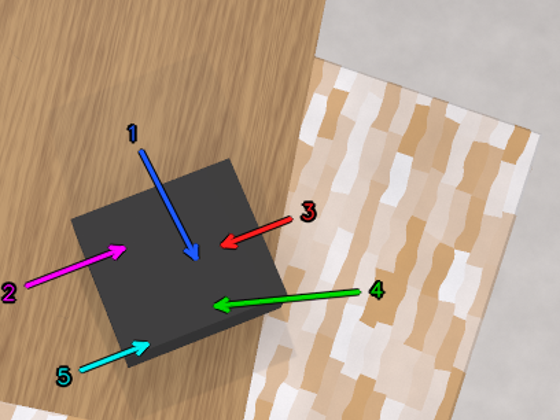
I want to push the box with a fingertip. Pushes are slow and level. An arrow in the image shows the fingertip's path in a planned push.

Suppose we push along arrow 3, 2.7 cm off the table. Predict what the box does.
It slides along with almost no turn.

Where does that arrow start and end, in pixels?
From (290, 219) to (223, 245)
